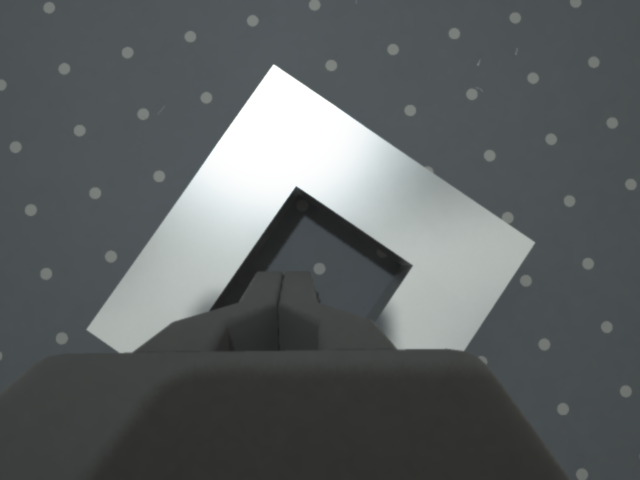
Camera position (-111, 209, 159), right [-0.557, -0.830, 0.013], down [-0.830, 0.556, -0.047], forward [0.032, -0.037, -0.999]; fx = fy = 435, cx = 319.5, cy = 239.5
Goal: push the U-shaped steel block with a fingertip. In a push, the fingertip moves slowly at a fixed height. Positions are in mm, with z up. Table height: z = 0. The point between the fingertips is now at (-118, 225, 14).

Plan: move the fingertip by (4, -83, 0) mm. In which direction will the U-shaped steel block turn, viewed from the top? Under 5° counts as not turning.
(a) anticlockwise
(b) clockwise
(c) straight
c
